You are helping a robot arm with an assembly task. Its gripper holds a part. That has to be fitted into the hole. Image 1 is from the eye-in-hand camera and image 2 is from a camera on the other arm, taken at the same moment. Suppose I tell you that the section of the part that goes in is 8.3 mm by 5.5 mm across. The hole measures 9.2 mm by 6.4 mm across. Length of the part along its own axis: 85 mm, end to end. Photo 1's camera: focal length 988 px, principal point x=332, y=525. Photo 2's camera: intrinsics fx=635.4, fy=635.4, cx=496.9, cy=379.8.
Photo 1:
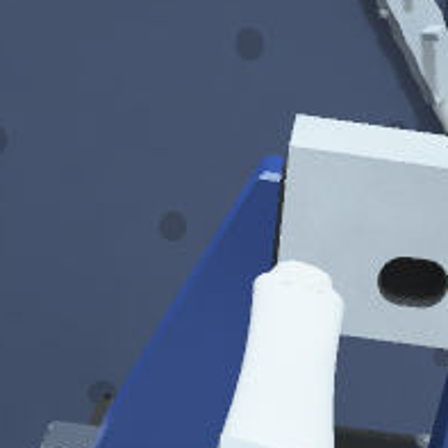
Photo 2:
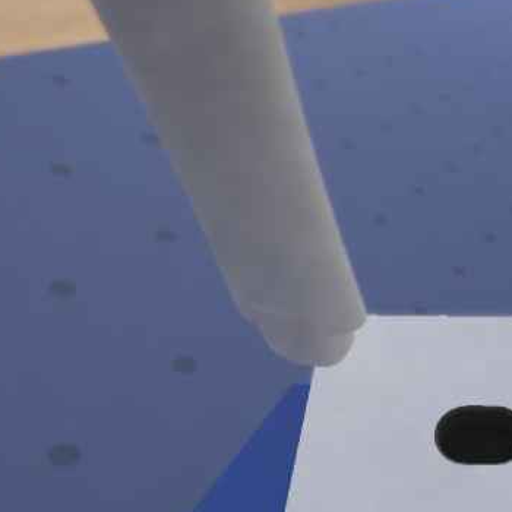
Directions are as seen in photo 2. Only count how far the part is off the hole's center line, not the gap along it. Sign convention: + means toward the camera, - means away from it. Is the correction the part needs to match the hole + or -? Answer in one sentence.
The correction is +.

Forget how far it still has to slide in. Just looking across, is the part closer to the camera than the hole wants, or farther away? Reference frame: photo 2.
farther away

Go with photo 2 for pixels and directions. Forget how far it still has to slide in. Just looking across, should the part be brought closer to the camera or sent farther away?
closer

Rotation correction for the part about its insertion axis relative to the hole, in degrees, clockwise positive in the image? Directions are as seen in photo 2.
-10.4

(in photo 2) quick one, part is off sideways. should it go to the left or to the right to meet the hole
to the right
